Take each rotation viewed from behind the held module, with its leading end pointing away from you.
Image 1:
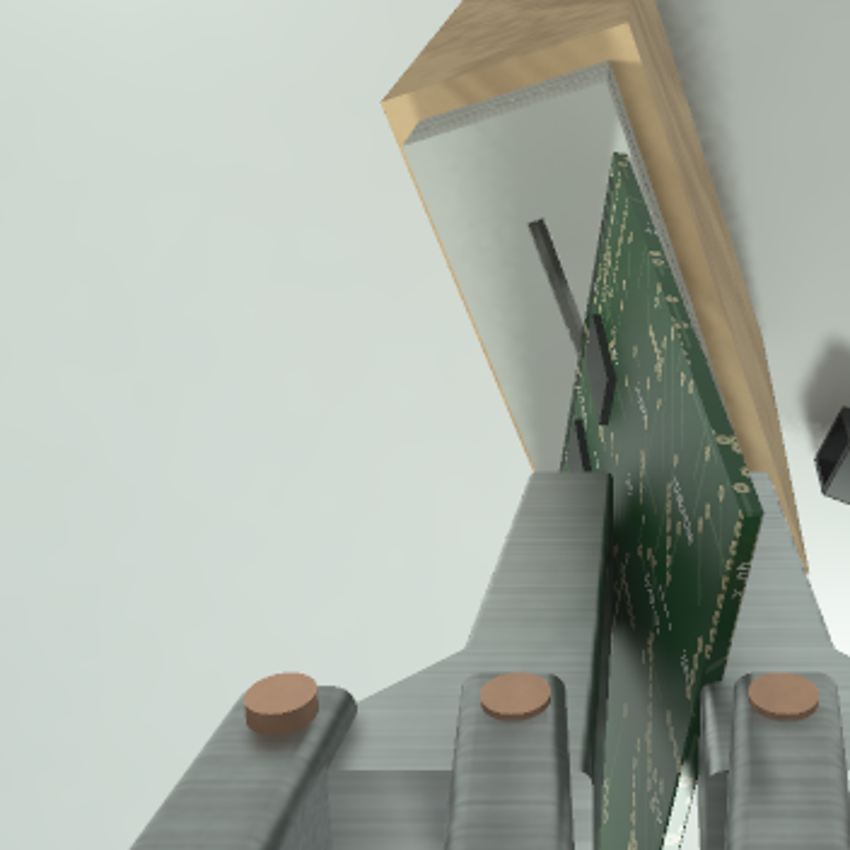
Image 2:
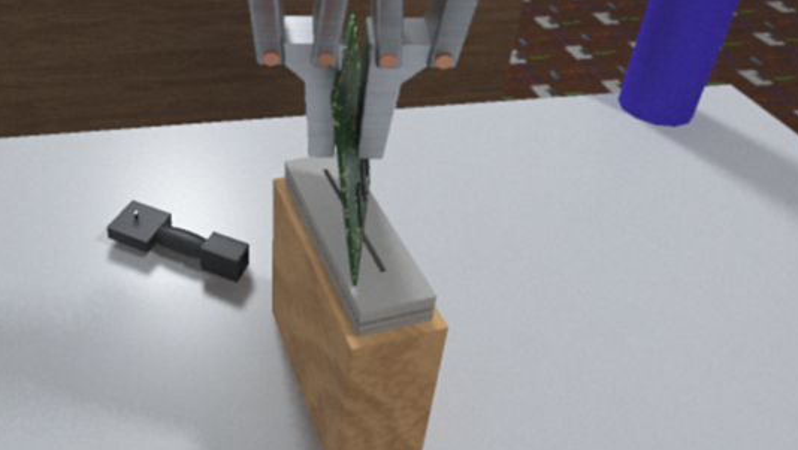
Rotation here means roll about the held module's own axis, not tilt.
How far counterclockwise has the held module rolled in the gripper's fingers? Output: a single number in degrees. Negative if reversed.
-10

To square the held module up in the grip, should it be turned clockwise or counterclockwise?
Counterclockwise
